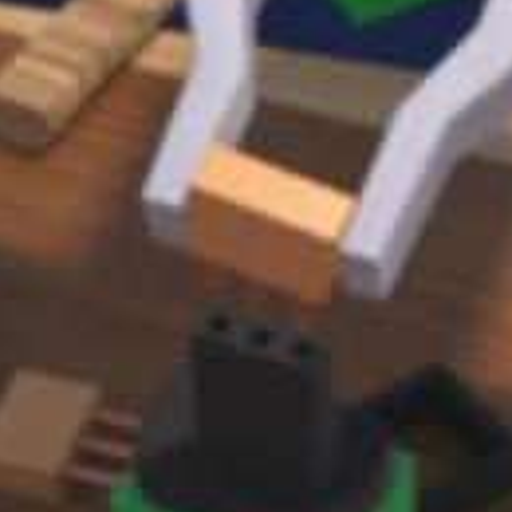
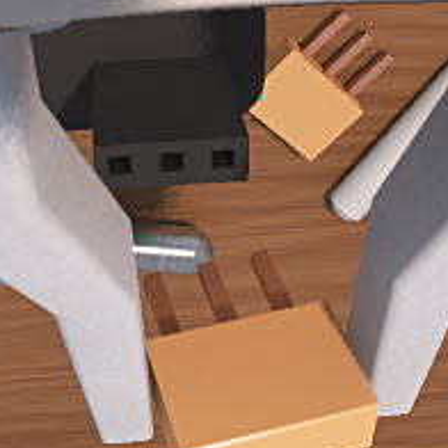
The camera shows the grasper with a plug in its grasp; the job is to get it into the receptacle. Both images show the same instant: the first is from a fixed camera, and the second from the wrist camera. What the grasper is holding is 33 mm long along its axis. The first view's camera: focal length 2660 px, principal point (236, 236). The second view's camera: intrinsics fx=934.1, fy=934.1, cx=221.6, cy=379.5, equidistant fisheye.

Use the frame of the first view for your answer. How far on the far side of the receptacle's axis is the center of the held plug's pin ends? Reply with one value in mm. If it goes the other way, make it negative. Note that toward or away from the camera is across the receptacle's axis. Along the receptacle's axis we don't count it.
-8.9

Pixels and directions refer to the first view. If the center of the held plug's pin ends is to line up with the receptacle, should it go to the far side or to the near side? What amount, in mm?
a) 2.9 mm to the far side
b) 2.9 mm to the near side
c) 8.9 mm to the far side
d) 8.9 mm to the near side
c
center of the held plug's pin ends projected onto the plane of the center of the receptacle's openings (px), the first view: (259, 373)
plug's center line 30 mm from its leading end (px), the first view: (270, 203)
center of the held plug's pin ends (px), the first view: (255, 305)

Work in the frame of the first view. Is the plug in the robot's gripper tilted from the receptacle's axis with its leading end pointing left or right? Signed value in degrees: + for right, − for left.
-6

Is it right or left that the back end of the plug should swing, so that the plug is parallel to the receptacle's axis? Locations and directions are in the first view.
left
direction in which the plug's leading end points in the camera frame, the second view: [-0.29, -0.74, 0.61]
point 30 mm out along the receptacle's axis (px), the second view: (187, 278)
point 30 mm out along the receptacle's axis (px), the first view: (254, 211)
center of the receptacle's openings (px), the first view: (260, 336)
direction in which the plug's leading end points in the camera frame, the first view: [-0.07, 0.56, 0.83]
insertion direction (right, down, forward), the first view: [0.04, 0.72, 0.70]
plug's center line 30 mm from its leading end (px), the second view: (273, 430)
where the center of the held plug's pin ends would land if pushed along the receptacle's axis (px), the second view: (195, 207)
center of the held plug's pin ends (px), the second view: (205, 268)
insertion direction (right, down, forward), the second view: [-0.11, -0.67, 0.73]
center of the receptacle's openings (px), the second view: (171, 163)

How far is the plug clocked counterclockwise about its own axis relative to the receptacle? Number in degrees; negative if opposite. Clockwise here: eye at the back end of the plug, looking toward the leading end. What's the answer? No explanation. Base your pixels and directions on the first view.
+2

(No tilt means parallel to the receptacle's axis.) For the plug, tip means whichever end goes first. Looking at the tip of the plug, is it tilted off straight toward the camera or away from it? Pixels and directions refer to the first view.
Away

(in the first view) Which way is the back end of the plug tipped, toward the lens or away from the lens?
Toward the lens
